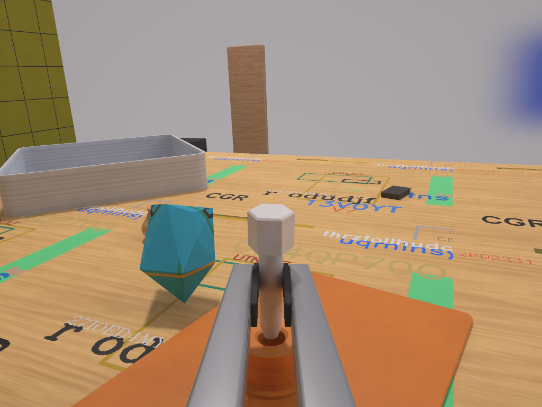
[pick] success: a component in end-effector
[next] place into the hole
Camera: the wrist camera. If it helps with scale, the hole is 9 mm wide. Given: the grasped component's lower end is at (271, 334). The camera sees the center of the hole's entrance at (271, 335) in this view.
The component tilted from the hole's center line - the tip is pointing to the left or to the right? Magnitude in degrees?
2.0° left
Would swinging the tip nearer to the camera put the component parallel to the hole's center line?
yes
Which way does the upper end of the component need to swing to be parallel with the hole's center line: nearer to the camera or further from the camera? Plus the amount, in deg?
4.1° further
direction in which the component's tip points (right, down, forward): [0.00, 0.93, 0.36]
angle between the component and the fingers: 90.0°
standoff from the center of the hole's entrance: 0.3 mm
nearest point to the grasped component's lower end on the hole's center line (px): (271, 334)
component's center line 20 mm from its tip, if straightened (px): (268, 278)
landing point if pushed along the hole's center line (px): (271, 335)
